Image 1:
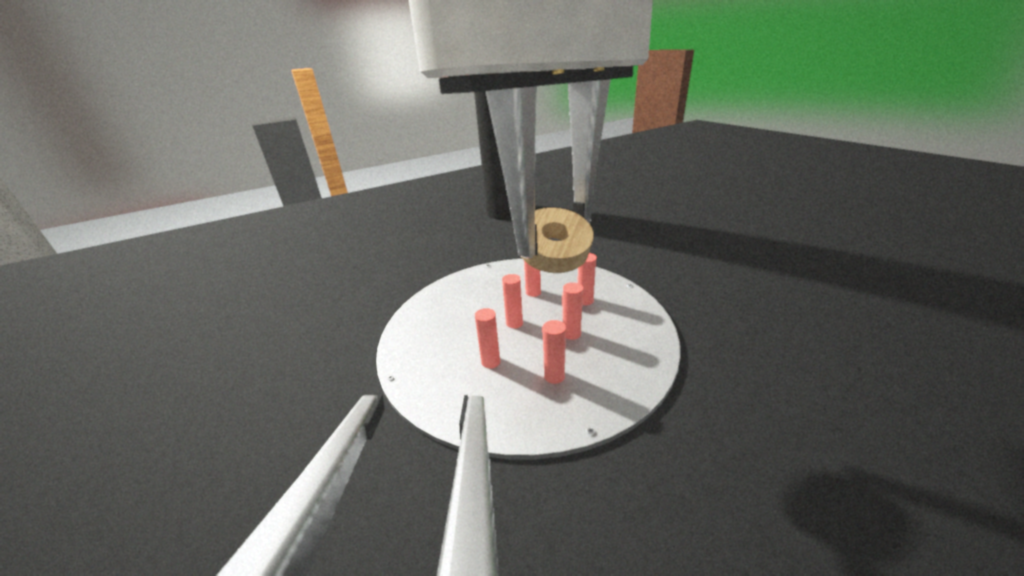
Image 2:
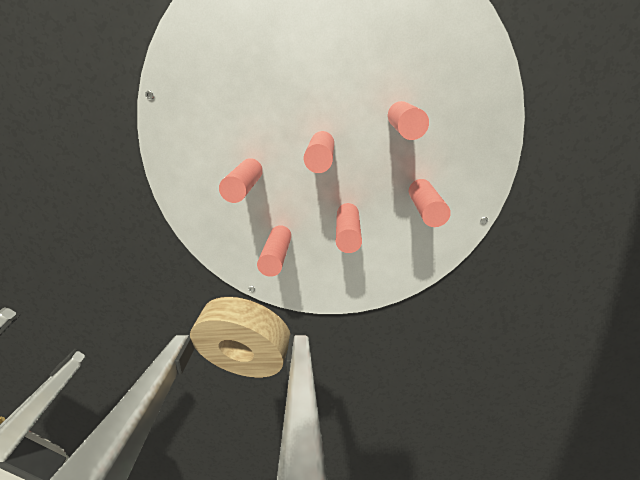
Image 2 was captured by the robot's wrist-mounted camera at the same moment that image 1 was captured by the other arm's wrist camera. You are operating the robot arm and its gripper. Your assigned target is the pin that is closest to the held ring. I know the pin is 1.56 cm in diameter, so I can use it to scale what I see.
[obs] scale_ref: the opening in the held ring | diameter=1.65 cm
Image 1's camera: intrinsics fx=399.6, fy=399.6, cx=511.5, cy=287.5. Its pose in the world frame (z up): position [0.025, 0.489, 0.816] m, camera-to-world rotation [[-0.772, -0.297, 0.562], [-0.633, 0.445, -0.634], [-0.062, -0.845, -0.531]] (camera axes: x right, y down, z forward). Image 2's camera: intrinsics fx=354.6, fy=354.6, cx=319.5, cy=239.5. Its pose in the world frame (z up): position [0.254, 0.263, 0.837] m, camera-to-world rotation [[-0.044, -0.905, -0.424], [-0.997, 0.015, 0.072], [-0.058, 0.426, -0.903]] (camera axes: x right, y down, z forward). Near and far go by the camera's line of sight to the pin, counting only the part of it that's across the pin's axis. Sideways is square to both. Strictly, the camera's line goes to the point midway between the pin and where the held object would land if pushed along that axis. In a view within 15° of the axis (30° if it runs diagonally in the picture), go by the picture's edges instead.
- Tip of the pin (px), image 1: (554, 326)
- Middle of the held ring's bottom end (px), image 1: (553, 247)
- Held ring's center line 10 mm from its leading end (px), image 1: (555, 234)
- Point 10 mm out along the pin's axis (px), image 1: (554, 314)
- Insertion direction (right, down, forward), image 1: [0.06, 0.84, 0.53]
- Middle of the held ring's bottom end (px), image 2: (246, 327)
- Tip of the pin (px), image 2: (269, 265)
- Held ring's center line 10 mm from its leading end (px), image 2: (238, 345)
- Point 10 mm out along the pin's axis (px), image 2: (266, 274)
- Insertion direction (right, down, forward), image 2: [0.06, -0.43, 0.90]
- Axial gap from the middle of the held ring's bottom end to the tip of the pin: 59 mm
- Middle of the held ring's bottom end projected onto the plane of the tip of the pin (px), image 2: (270, 265)
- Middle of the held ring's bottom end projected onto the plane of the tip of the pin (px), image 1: (553, 326)
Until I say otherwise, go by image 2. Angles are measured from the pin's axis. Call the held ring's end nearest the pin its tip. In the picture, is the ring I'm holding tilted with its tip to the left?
No
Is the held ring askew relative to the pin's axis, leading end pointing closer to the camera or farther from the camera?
Closer
